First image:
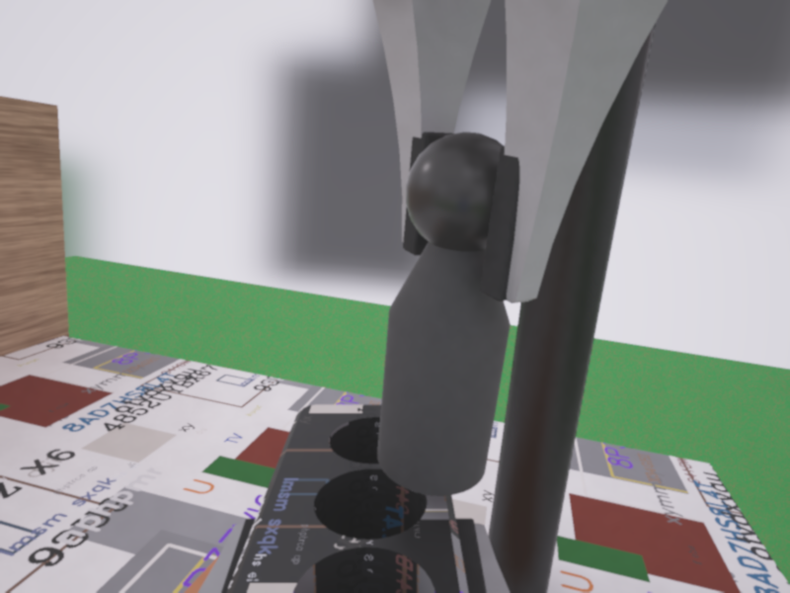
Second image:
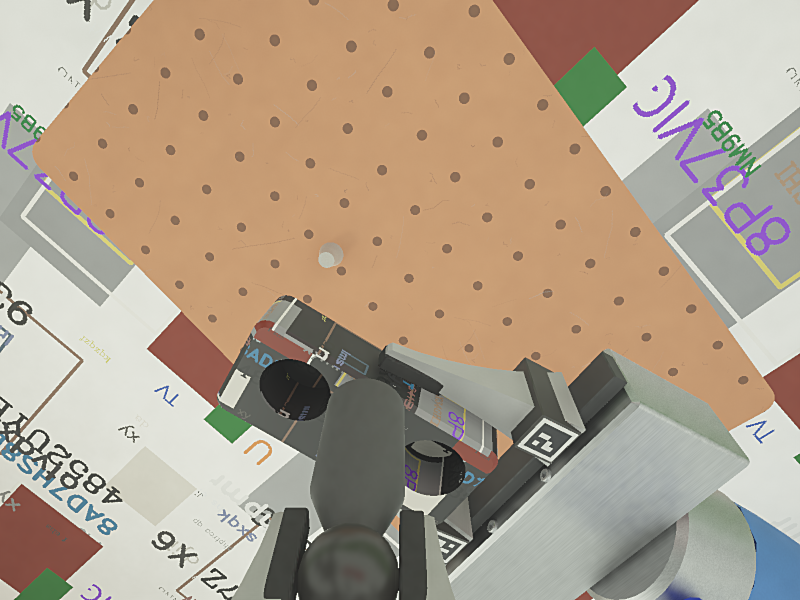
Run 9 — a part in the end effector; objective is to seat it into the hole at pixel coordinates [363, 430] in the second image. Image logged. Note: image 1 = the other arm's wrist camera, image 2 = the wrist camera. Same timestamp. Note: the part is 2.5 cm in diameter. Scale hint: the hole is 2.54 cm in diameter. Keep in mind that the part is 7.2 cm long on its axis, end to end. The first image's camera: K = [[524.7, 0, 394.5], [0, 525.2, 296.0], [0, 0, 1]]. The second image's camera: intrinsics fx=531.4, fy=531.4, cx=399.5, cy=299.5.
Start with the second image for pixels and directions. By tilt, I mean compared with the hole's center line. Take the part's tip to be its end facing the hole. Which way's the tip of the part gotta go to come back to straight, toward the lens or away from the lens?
Toward

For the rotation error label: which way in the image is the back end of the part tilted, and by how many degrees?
Right, 8°

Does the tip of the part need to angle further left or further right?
Further right

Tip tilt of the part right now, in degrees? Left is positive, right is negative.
+8°

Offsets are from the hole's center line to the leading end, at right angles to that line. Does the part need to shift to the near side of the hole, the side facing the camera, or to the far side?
far
